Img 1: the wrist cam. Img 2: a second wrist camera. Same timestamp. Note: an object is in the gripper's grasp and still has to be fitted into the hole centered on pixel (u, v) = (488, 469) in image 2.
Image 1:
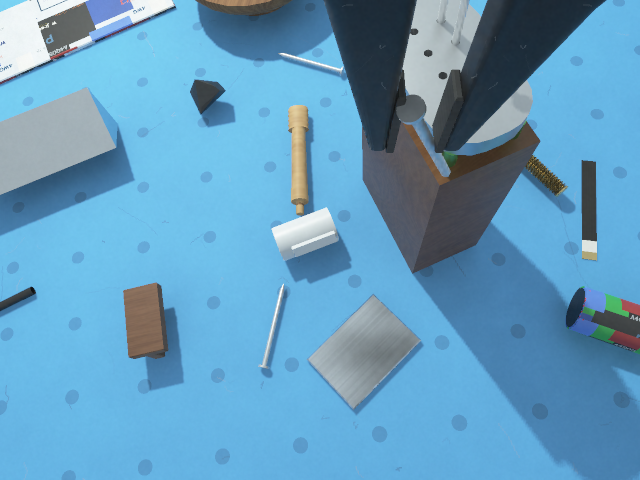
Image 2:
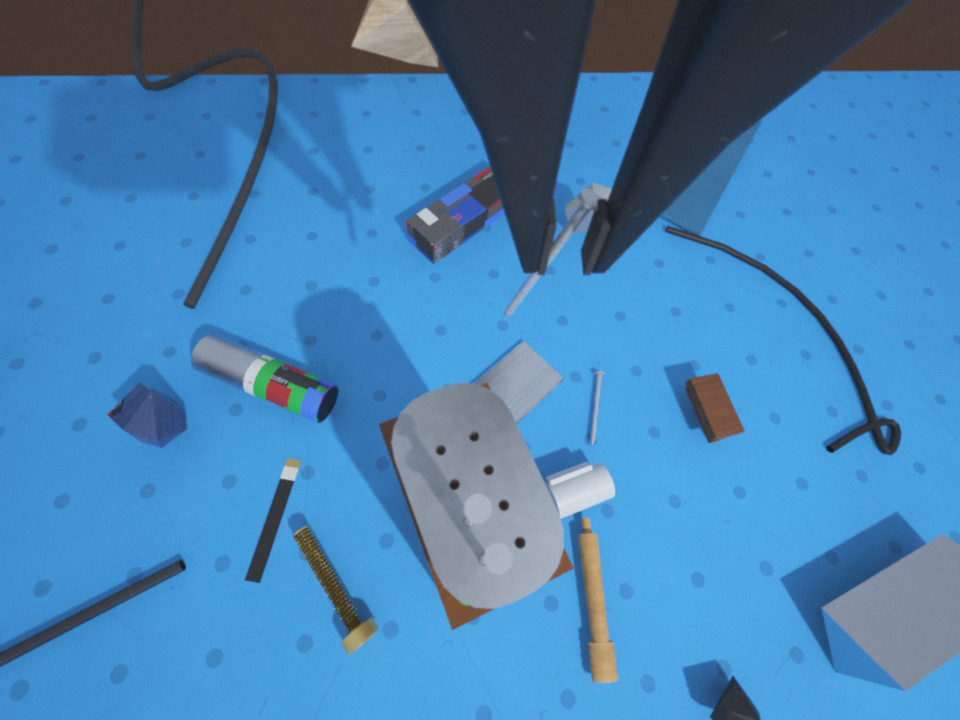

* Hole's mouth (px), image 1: [442, 75]
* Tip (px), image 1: [447, 176]
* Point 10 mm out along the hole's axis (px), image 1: [447, 52]
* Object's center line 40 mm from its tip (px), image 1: [413, 114]
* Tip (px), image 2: [503, 317]
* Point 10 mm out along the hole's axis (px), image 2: [492, 462]
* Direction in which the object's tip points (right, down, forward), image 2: [-0.39, 0.51, 0.77]
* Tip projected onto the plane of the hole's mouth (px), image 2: [499, 334]
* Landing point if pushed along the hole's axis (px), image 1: [442, 193]
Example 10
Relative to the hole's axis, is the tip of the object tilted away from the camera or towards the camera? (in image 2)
Towards
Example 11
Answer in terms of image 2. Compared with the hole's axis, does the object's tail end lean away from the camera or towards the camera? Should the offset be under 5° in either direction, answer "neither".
Away
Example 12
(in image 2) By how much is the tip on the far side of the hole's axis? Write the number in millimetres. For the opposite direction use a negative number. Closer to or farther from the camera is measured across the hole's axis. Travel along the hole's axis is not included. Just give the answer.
+39
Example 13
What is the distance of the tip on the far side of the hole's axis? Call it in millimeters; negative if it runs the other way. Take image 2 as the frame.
+39
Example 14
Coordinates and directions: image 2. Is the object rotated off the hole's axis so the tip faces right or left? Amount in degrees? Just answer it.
Left, 15°
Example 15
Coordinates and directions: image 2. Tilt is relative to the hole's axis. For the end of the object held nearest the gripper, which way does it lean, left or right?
right
